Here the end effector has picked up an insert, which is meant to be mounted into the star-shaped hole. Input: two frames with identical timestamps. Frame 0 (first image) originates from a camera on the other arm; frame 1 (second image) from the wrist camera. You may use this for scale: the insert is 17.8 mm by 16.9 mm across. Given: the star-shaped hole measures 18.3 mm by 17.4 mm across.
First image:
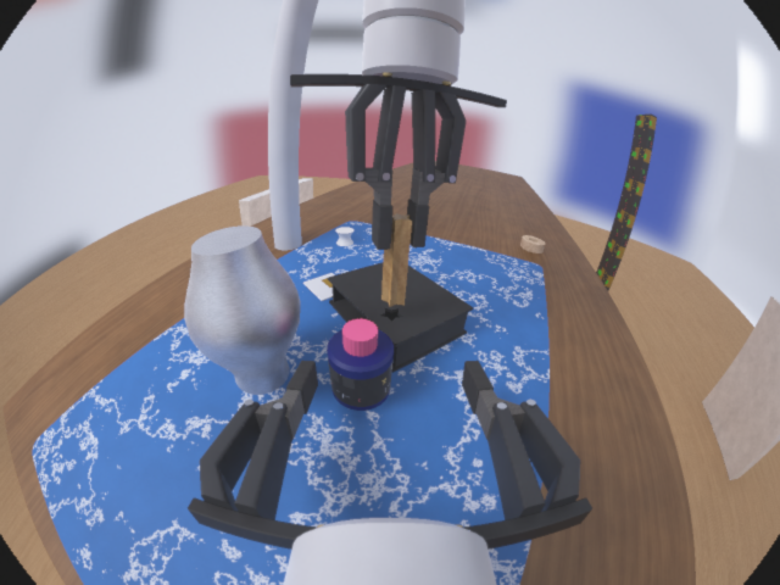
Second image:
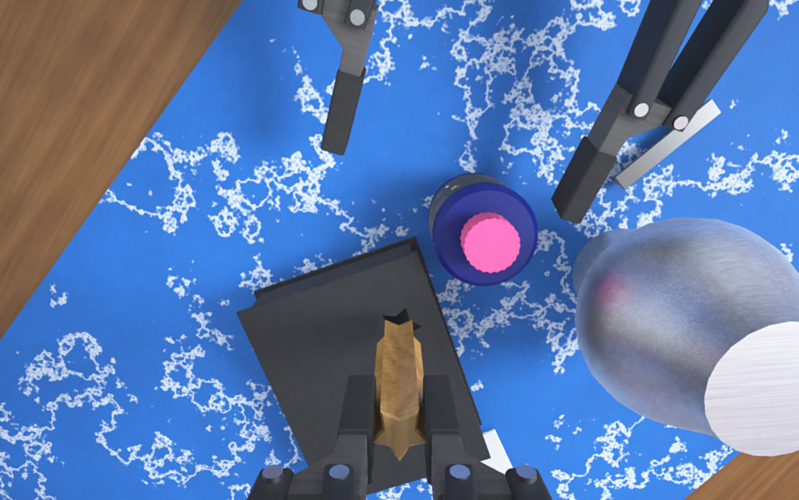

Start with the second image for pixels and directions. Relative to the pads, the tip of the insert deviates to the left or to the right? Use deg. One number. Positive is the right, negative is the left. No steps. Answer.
0

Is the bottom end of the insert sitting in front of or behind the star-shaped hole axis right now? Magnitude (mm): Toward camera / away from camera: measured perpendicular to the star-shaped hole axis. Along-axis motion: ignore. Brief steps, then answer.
The second image: tip at (398, 336), star-shaped hole at (399, 327)
The first image: tip at (394, 301), star-shaped hole at (391, 313)
Let g be the gap along the axis, d the offset away from the second image's camera, and s the offset to the right in the second image
s ≈ -0.4 mm
In the second image it looks 3.8 mm out along the axis: 0.41 g + 0.91 d = 3.8
In the first image it looks 9.7 mm out along the axis: 0.8 g + 0.56 d - 0.19 s = 9.7
Solving: g = 13.3 mm, d = -1.8 mm
Answer: In front, 1.8 mm

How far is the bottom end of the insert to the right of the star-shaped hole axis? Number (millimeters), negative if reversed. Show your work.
Tip at (398, 336), star-shaped hole at (399, 327)
Gap along the axis ≈ 13.3 mm
Pushed straight in, it lands at (398, 323)
Its miss has a component of 1.0 px to the left
Scale that way ≈ 2.29 px/mm
Offset = 1.0 / 2.29 = 0.4 mm
Answer: -0.4

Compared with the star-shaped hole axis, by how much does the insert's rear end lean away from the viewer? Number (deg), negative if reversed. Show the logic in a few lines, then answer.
If it were straight, the insert would be seen about 25° from end-on
It's seen about 25° from end-on
Its rear end leans 25 - 25 = 0°
Answer: 0

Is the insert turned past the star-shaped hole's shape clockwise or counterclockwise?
clockwise

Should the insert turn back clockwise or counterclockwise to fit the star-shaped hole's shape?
counterclockwise

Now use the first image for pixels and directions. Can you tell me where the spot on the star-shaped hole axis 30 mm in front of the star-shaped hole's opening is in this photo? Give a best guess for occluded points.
(394, 280)

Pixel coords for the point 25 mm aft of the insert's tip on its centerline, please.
(396, 271)

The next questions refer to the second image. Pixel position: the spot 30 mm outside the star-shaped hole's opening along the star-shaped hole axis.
(399, 359)

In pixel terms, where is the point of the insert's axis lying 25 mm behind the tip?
(399, 366)

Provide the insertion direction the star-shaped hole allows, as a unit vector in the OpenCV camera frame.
[0.00, -0.26, 0.96]

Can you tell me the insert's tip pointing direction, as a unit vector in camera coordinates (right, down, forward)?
[-0.01, -0.26, 0.96]

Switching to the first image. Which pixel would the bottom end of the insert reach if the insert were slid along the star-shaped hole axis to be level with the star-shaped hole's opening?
(392, 315)
